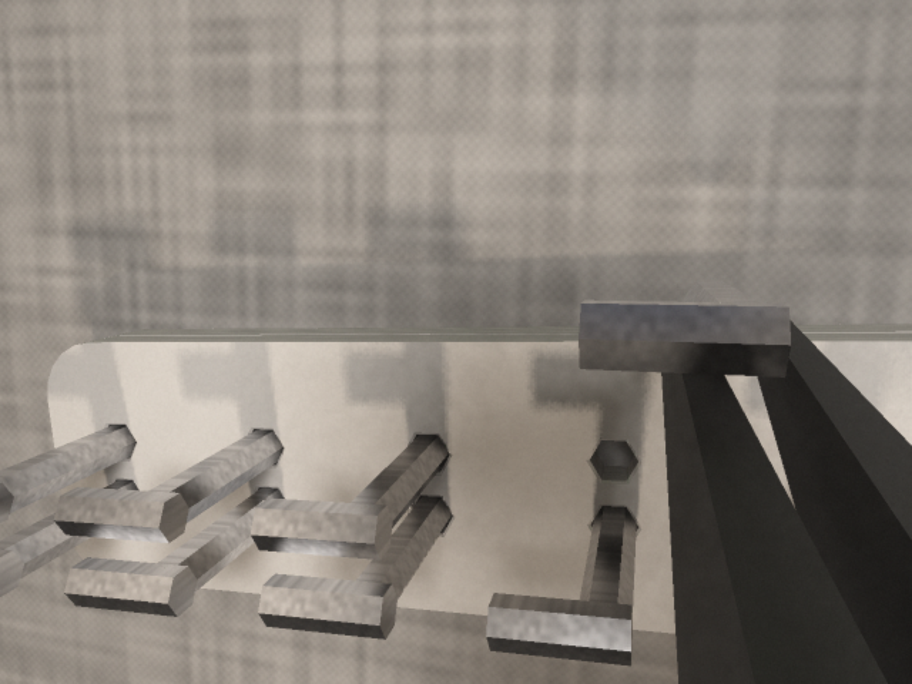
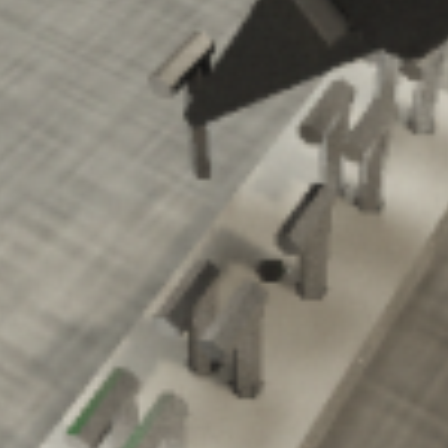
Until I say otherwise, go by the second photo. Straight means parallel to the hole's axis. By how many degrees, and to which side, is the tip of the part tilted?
2° to the right
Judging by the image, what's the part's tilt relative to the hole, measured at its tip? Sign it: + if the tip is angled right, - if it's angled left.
2°
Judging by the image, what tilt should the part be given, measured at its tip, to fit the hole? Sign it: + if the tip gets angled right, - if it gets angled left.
-2°
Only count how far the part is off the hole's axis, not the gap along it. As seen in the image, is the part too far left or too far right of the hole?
Too far left
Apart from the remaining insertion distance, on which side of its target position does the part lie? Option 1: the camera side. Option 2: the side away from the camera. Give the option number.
2
